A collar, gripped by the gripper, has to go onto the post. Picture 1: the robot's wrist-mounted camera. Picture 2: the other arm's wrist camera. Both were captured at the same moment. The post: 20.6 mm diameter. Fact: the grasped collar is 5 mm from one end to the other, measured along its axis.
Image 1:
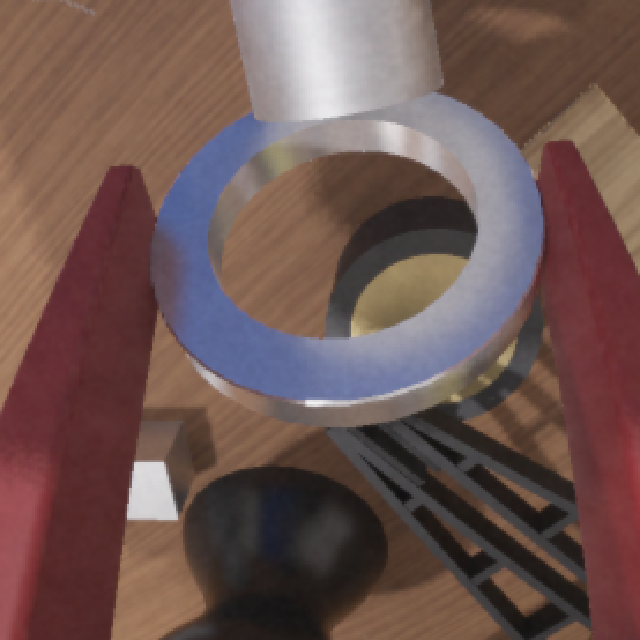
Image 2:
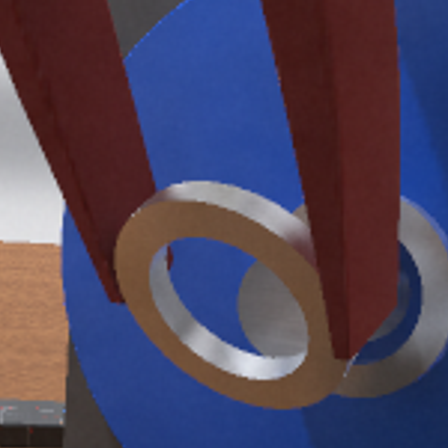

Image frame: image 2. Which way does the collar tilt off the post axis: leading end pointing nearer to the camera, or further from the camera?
nearer
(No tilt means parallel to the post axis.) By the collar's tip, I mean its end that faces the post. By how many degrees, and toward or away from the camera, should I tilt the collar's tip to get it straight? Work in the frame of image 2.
13 degrees, away from the camera.
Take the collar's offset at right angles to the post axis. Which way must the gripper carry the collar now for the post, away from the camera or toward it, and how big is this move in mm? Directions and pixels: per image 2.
Toward the camera, 1.7 mm.
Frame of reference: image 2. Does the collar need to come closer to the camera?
Yes.
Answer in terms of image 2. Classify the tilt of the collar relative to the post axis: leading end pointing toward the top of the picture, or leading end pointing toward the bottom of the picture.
up
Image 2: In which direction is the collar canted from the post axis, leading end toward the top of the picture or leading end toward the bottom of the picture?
up
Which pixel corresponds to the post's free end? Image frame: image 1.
(348, 98)
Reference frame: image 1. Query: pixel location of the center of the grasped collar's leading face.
(340, 217)
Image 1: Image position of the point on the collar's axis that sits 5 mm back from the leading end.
(347, 245)
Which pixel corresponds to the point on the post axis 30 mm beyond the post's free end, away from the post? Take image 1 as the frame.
(392, 347)
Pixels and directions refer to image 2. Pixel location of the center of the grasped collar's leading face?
(242, 290)
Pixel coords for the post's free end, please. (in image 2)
(288, 307)
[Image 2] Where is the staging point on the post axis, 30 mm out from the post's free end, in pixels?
(198, 325)
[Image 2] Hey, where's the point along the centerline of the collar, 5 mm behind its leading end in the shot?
(227, 309)
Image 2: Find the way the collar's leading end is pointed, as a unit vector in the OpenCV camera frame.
[0.56, -0.62, 0.55]
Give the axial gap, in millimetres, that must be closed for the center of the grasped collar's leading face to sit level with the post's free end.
12.1 mm
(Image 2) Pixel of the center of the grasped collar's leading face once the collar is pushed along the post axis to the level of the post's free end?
(275, 285)
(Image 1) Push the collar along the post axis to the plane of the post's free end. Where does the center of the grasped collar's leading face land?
(319, 108)
